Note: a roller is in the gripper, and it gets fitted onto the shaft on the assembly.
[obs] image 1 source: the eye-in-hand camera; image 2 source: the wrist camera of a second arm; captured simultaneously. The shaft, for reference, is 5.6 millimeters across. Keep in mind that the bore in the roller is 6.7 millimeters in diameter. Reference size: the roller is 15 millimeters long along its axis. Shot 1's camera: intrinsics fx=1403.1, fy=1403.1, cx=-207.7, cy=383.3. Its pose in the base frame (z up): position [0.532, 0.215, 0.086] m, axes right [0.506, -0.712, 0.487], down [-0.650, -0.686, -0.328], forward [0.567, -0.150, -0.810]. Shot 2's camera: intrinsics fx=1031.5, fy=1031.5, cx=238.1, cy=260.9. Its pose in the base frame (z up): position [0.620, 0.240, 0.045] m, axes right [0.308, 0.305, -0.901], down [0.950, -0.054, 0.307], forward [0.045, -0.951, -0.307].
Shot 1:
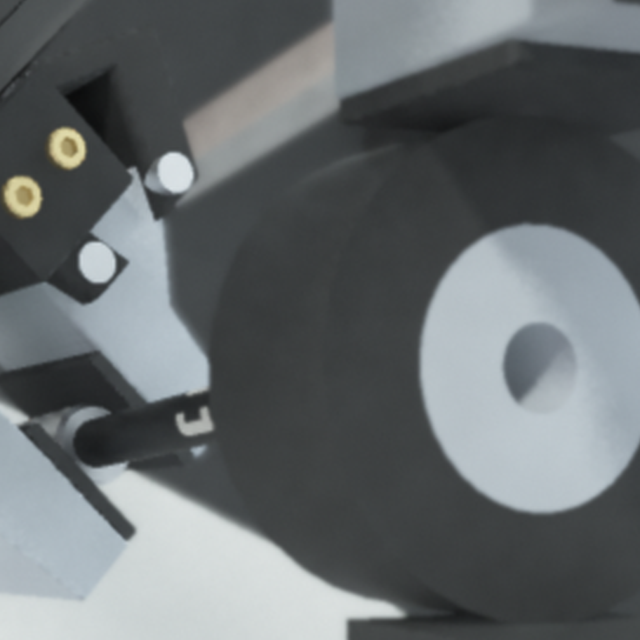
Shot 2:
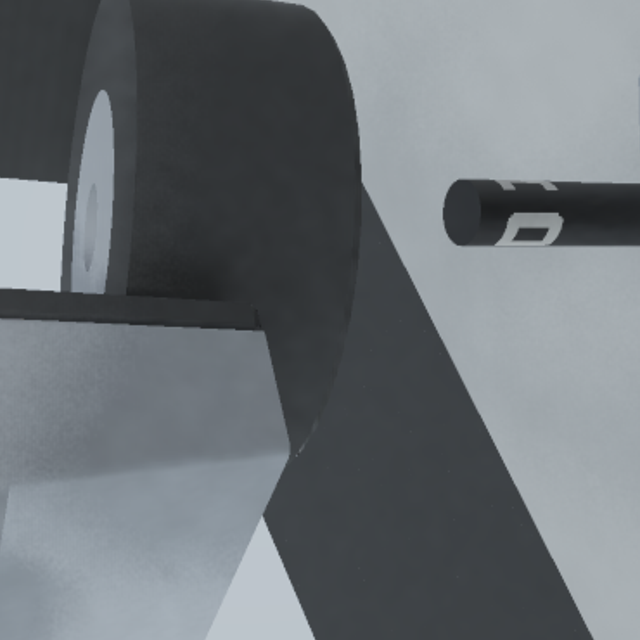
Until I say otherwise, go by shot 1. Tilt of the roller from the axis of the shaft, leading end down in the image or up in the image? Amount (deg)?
Up, 7°
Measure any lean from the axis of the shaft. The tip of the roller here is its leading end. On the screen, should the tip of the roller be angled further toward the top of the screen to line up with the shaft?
No
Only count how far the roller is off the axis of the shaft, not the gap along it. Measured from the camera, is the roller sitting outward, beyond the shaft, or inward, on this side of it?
Outward
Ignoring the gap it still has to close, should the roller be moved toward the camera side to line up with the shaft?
Yes
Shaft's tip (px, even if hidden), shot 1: (250, 405)
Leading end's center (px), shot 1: (398, 377)
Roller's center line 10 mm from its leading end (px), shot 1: (490, 371)
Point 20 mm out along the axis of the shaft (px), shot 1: (397, 369)
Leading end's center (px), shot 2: (274, 242)
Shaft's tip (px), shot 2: (461, 212)
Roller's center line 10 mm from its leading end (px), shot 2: (151, 232)
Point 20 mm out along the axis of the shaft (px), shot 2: (237, 209)
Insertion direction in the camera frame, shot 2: [0.93, 0.00, 0.36]
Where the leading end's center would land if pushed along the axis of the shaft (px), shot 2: (446, 242)
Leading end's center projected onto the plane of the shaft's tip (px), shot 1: (281, 404)
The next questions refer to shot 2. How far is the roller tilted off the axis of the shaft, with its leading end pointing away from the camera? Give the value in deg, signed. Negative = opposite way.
-5
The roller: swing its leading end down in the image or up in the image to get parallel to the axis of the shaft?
Up
